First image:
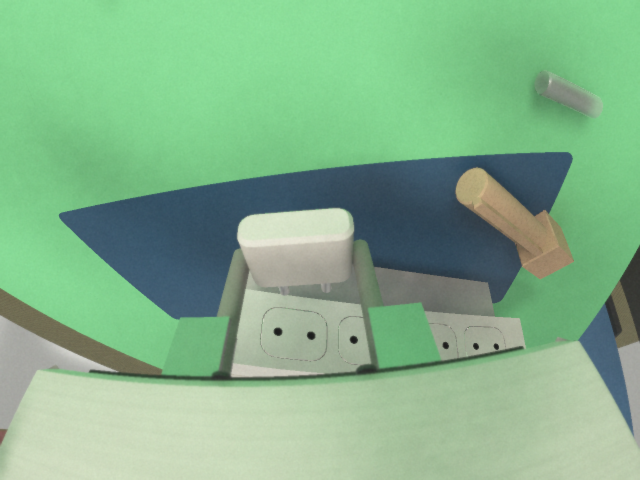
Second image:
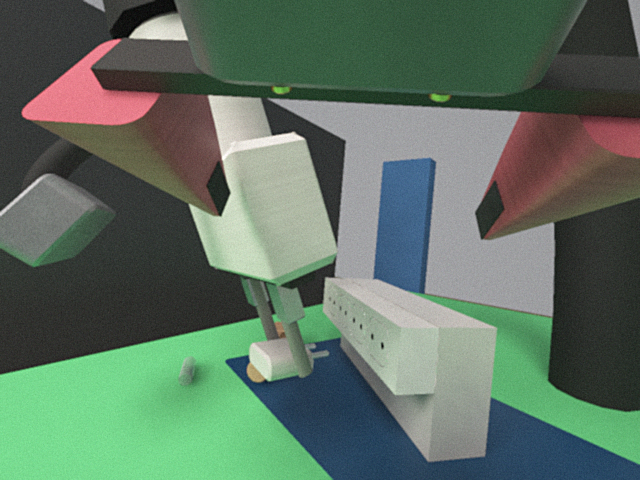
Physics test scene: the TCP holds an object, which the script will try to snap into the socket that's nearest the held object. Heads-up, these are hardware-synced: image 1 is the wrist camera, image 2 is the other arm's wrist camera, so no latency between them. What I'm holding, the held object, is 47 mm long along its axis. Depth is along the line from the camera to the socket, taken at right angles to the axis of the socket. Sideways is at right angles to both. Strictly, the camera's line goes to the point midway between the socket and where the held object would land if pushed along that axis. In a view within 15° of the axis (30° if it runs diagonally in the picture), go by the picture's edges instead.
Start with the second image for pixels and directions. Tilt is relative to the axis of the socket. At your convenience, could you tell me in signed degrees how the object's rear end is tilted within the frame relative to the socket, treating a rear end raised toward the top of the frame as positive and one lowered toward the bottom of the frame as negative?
-8°
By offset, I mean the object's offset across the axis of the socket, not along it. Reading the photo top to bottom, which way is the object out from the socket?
Toward the bottom
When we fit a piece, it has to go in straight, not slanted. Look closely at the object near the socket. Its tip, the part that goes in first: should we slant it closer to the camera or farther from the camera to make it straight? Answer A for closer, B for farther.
A
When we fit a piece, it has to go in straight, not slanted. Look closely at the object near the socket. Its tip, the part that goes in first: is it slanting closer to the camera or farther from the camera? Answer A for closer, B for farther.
B
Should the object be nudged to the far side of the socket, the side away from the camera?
Yes
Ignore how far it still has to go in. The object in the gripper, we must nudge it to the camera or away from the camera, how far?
Away from the camera, 1.2 mm.
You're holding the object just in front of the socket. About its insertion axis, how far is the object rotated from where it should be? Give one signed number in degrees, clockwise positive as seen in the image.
-5°
